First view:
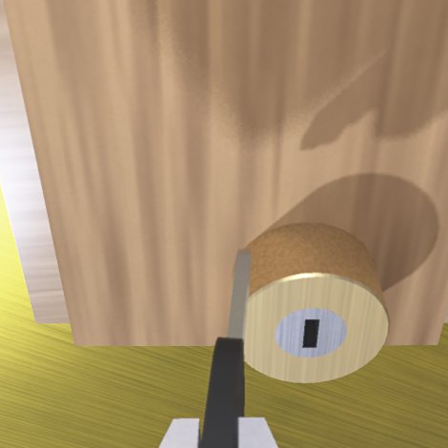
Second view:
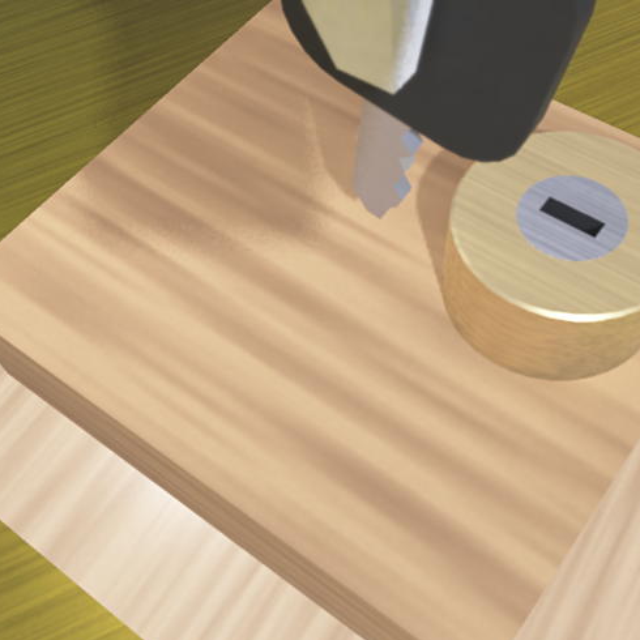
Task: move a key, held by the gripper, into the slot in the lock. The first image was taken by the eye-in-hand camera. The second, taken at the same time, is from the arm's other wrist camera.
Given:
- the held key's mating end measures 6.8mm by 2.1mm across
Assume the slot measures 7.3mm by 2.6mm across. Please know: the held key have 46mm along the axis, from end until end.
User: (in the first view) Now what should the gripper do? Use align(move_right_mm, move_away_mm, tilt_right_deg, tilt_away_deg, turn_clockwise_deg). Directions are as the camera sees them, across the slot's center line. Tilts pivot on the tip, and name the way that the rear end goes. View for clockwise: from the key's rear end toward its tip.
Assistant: align(9.7, 20.4, 7, -10, 1)
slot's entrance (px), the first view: (310, 333)
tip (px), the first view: (245, 253)
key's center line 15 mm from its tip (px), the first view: (236, 337)
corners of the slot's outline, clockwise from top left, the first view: (304, 319), (319, 319), (316, 347), (302, 347)
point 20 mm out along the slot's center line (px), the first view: (326, 437)
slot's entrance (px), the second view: (571, 217)
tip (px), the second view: (378, 208)
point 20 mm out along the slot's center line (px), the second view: (617, 78)
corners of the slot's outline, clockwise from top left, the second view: (549, 196), (605, 223), (594, 238), (538, 210)
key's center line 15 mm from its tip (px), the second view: (393, 133)
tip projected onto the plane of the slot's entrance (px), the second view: (378, 211)
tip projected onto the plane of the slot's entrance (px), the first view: (245, 251)
